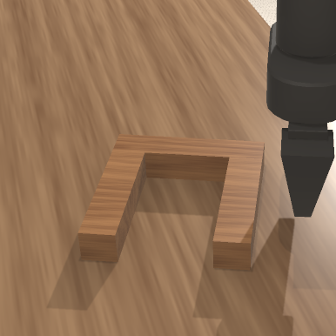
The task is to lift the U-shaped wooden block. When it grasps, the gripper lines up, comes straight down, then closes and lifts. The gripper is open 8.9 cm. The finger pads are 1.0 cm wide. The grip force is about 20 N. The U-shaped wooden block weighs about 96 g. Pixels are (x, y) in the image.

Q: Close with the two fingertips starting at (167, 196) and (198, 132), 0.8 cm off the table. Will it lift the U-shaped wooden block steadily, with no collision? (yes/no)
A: yes
